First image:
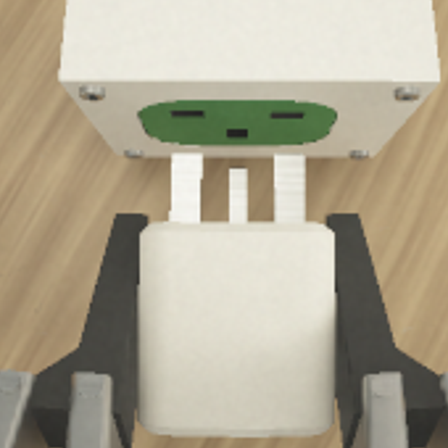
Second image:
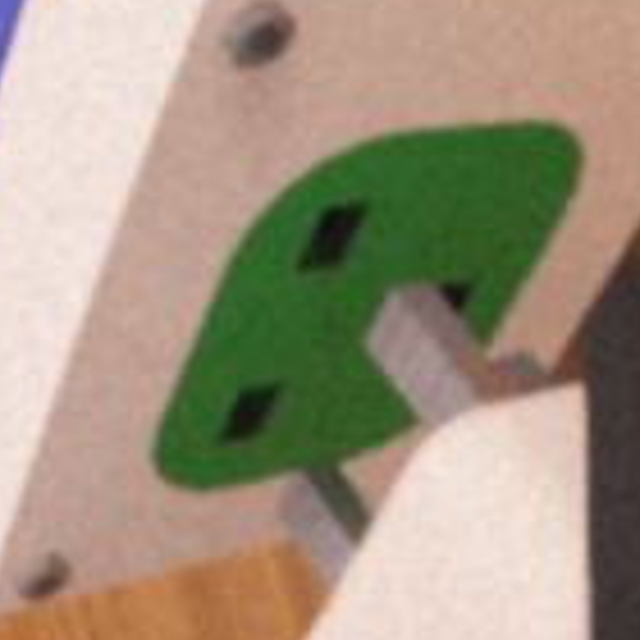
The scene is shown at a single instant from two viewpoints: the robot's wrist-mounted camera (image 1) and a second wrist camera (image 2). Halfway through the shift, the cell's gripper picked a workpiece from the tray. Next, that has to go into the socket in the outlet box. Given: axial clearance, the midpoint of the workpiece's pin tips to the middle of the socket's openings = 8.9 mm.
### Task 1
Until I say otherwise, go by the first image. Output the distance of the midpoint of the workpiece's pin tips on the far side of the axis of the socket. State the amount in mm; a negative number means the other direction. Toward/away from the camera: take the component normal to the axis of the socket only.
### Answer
0
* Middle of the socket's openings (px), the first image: (237,126)
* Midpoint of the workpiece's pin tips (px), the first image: (237,163)
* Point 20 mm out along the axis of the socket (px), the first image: (237,210)
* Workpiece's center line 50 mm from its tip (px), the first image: (236,381)
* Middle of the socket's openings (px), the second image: (371,315)
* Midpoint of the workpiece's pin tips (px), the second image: (428,382)
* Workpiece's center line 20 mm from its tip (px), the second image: (557,549)
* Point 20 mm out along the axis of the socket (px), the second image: (493,474)
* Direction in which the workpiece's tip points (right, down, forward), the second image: [-0.58, -0.67, 0.47]
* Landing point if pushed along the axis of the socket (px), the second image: (375,313)
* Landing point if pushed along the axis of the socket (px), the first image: (237,126)
